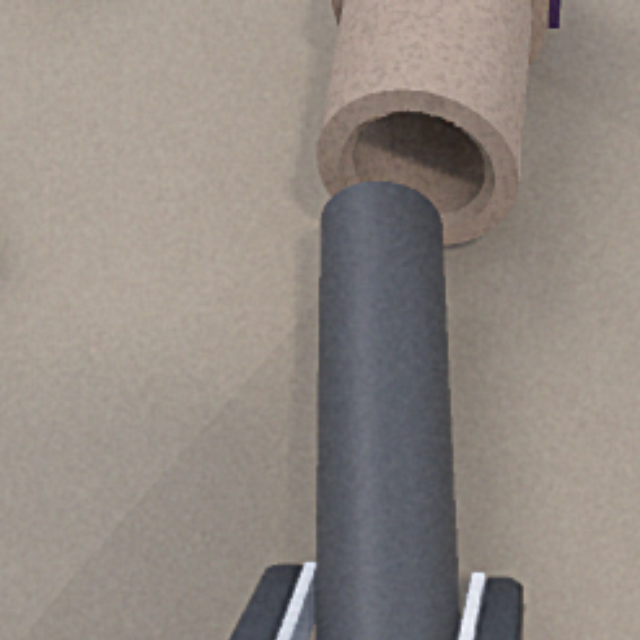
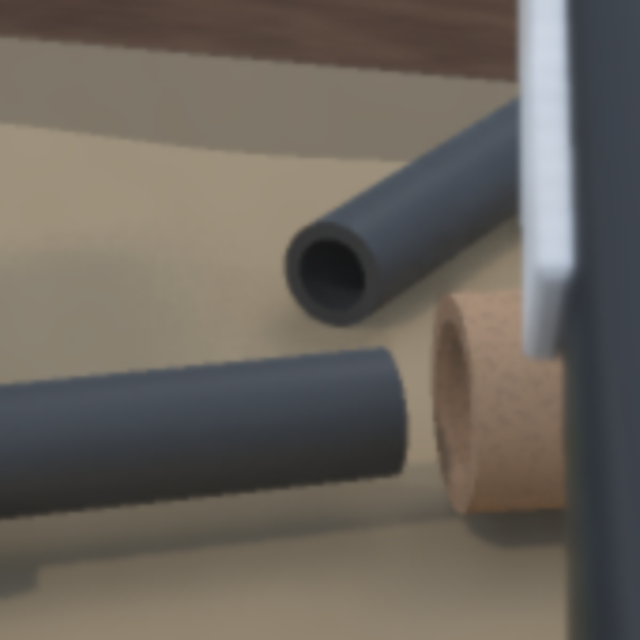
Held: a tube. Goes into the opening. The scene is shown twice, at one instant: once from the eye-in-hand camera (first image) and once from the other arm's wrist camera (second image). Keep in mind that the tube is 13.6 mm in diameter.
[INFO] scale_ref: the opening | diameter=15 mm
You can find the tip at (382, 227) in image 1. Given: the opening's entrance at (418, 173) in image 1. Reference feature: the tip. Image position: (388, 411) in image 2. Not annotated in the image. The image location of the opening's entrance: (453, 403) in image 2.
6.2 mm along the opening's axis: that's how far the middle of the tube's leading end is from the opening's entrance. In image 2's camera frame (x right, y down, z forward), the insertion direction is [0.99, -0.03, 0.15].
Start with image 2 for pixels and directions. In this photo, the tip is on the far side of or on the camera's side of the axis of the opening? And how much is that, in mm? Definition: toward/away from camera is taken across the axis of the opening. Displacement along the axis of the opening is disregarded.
Far side, 4.3 mm
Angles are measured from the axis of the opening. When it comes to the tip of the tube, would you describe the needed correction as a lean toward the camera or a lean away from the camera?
Toward
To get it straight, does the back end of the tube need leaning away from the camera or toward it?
Away from the camera
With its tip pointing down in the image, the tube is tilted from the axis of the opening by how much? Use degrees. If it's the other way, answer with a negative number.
-3
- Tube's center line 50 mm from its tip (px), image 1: (388, 625)
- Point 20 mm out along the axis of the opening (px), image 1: (400, 312)
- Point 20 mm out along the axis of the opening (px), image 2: (264, 413)
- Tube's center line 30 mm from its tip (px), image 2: (110, 440)
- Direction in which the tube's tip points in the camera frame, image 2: [0.96, -0.05, 0.26]
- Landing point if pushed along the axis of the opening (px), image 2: (445, 408)
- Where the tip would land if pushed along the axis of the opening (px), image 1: (387, 186)
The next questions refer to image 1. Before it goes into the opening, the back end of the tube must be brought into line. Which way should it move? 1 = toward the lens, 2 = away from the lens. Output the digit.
2
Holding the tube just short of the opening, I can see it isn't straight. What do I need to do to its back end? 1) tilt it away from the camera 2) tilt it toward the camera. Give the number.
1
